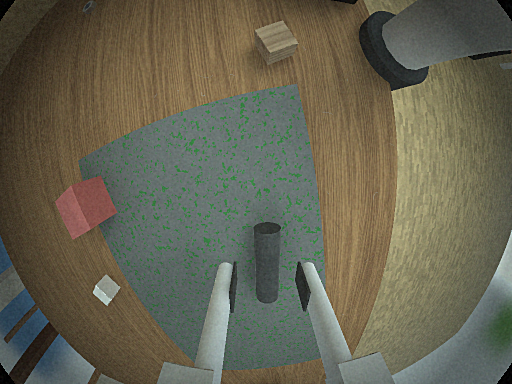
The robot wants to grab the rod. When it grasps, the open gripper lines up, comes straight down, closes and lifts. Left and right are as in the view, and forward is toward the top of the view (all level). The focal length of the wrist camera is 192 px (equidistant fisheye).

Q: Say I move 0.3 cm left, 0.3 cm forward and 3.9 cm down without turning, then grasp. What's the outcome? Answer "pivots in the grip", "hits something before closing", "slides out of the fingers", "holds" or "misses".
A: slides out of the fingers

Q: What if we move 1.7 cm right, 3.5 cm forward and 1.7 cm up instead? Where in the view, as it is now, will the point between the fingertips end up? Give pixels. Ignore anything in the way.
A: [299, 240]

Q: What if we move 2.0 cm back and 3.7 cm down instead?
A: [263, 262]

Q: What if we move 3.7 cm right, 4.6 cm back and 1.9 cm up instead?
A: [311, 324]

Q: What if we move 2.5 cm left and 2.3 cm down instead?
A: [234, 254]

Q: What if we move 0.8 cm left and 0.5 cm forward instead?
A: [255, 266]

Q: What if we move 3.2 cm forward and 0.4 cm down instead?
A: [267, 229]

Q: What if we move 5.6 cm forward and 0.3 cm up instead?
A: [269, 199]

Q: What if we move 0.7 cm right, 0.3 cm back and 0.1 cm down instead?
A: [275, 273]
